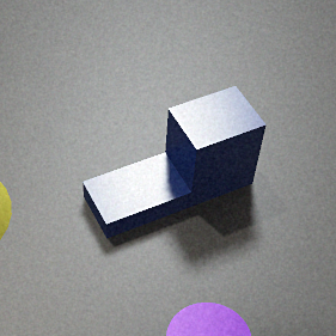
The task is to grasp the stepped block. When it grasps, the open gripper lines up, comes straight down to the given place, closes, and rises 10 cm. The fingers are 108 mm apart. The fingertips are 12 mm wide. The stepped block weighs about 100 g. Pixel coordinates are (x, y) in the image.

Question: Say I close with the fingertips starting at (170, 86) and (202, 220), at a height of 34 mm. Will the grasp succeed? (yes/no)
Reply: yes
